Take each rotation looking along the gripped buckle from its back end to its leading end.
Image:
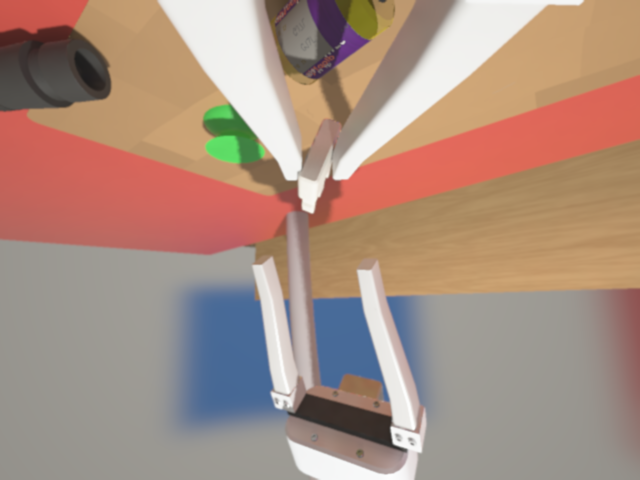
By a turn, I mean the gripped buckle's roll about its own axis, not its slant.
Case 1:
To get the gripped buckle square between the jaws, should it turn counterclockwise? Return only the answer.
Yes

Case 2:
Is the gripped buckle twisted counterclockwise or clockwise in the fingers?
Clockwise
